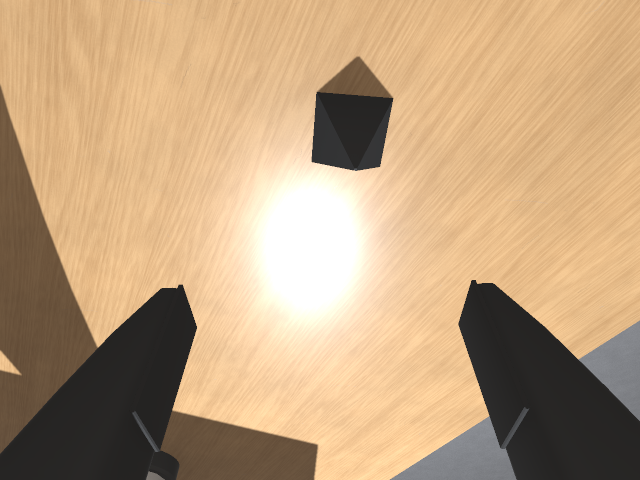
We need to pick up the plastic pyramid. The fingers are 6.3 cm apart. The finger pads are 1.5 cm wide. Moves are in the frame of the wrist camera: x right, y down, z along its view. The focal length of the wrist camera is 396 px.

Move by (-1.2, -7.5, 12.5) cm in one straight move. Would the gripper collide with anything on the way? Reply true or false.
true
